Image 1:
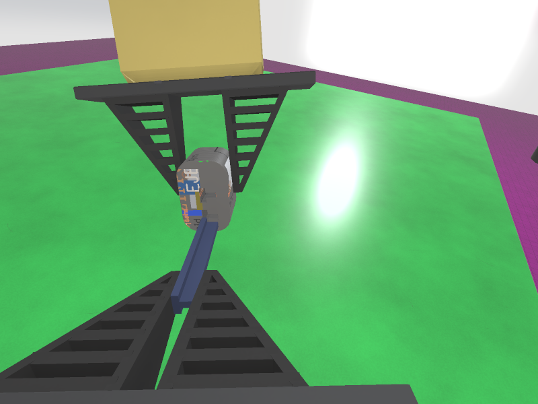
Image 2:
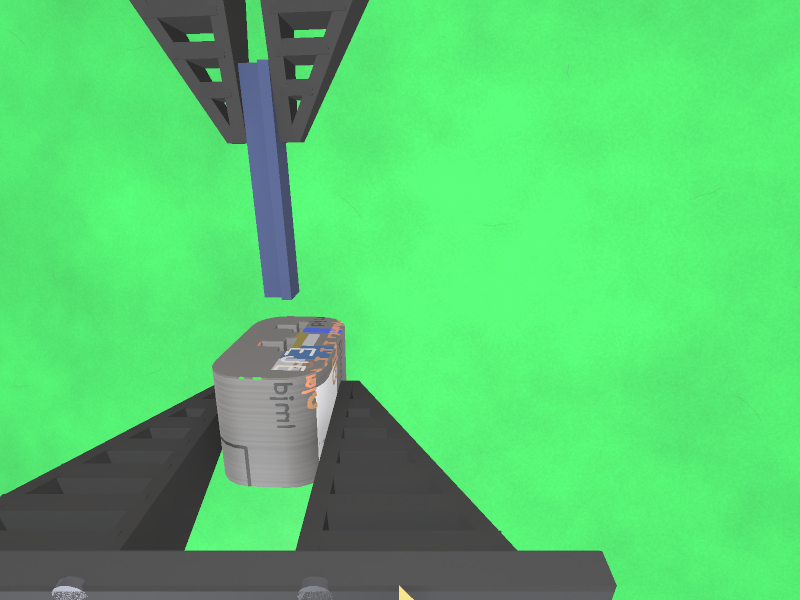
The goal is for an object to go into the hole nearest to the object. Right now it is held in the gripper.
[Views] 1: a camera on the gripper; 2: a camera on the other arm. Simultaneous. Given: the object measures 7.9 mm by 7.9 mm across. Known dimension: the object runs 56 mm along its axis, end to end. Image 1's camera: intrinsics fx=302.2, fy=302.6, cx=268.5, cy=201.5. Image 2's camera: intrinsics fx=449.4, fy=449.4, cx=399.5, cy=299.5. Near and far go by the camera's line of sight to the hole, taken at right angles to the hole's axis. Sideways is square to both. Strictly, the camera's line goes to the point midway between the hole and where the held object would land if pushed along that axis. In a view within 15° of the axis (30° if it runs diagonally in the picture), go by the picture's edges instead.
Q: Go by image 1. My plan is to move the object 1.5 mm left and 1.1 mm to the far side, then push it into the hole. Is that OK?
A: Yes. It's already straight, so go ahead.
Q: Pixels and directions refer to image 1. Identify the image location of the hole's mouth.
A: (210, 217)
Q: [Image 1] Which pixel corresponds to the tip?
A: (210, 224)
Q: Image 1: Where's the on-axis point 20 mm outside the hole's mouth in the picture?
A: (202, 236)
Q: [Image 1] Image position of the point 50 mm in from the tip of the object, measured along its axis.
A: (187, 292)
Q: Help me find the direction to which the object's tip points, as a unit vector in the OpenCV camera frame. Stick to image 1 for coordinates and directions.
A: [-0.02, -0.42, 0.91]
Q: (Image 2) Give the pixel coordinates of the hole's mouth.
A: (290, 326)
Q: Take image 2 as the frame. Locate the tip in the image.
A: (281, 295)
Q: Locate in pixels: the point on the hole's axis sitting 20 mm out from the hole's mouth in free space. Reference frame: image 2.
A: (285, 254)
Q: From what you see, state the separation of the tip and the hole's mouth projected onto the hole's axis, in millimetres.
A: 8.8 mm
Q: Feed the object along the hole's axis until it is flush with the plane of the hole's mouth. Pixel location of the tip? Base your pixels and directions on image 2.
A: (283, 326)
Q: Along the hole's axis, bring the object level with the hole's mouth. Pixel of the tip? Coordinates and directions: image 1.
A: (213, 216)
